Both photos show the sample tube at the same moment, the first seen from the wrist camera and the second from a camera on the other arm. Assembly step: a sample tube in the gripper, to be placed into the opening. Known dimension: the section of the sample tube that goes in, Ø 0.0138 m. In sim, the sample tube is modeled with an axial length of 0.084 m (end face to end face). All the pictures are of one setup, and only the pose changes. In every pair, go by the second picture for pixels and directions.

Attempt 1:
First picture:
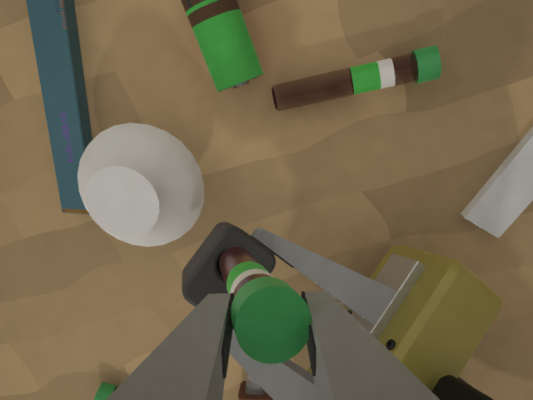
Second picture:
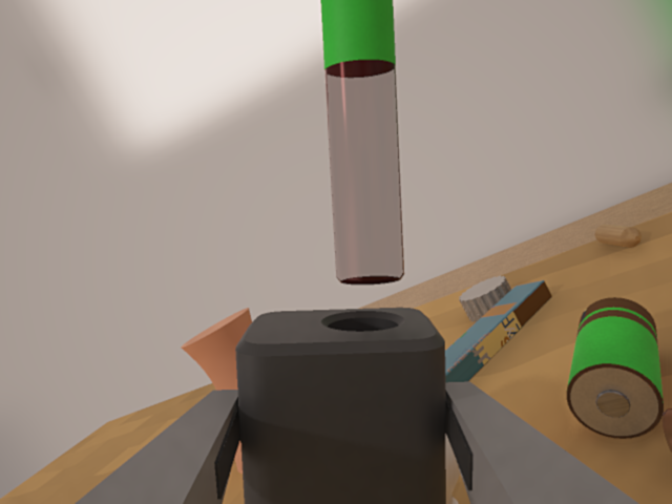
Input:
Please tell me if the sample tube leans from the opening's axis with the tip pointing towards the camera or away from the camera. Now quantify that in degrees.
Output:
1.3° towards

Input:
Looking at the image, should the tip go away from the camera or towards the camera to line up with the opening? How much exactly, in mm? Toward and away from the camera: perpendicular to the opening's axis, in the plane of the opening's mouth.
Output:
1.4 mm towards

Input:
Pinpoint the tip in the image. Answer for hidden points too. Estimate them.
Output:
(370, 280)

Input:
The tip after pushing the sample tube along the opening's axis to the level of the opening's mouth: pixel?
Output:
(371, 318)

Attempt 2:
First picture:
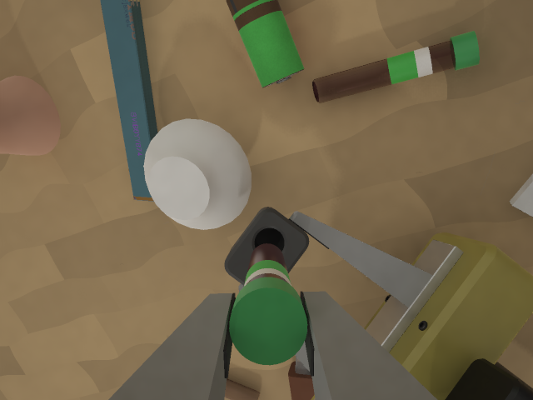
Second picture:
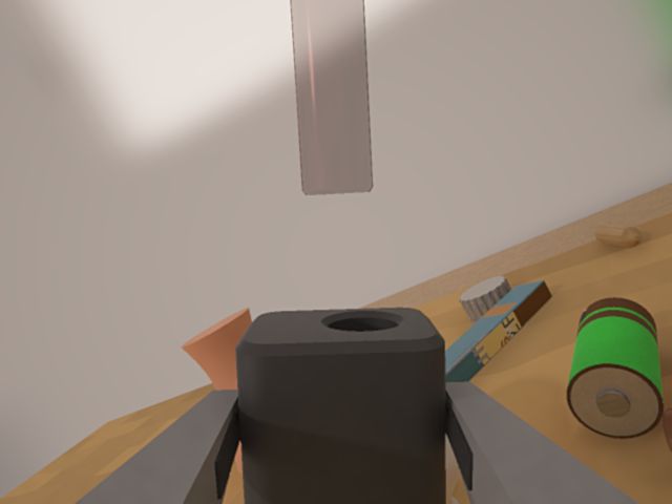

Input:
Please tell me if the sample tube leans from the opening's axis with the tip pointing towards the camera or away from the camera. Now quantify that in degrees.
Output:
0.2° towards

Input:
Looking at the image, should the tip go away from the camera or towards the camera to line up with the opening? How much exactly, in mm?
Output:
1.1 mm away

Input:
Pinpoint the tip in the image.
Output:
(337, 193)

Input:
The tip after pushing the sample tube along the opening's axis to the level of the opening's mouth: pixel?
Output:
(341, 322)

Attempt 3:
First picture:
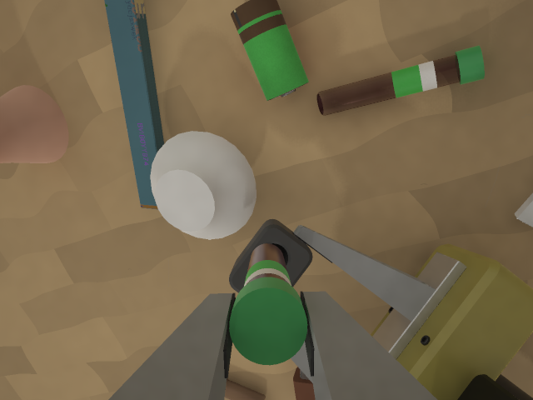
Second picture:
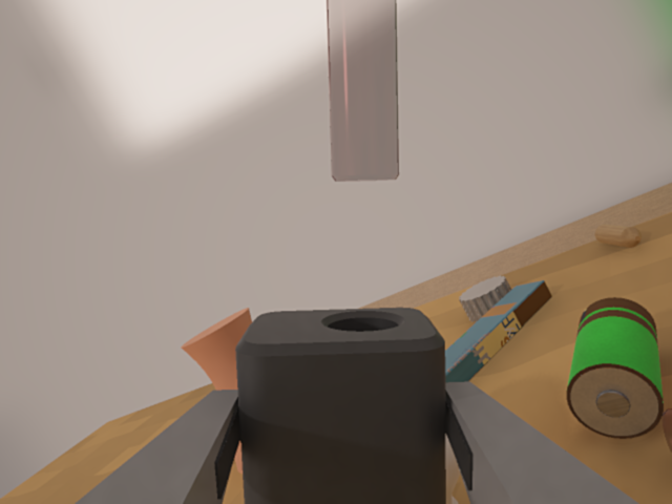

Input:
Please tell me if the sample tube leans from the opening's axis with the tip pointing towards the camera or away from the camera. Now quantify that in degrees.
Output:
0.0°

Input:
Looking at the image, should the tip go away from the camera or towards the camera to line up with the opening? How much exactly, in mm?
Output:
5.1 mm towards

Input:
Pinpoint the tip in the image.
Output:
(365, 180)

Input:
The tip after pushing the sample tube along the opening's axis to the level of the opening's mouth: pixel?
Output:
(368, 314)

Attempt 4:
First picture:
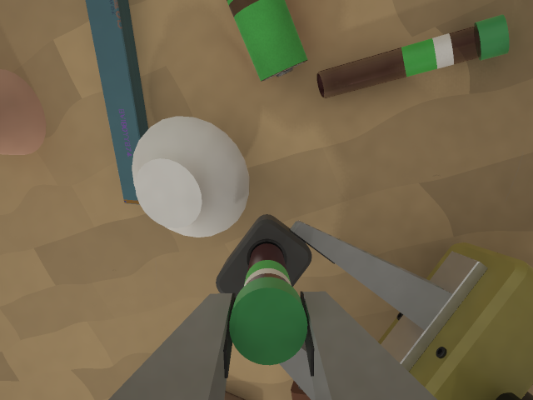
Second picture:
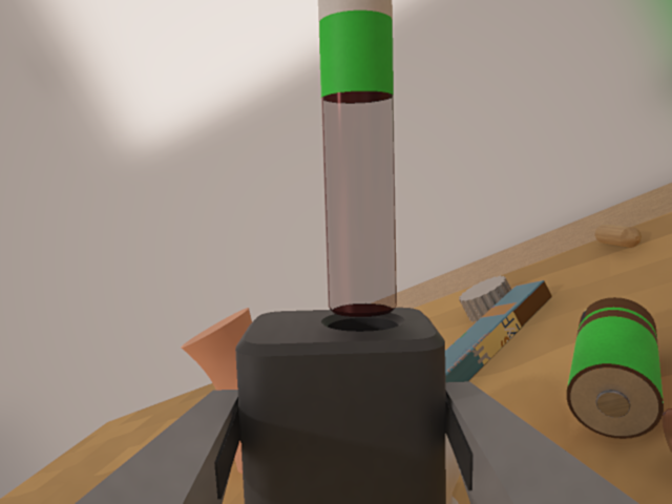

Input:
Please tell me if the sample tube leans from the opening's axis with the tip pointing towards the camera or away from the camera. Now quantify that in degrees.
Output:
0.0°

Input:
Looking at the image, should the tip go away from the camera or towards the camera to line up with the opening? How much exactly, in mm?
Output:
0.0 mm

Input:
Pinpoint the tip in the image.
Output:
(362, 309)

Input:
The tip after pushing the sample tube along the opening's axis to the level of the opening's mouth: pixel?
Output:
(362, 320)
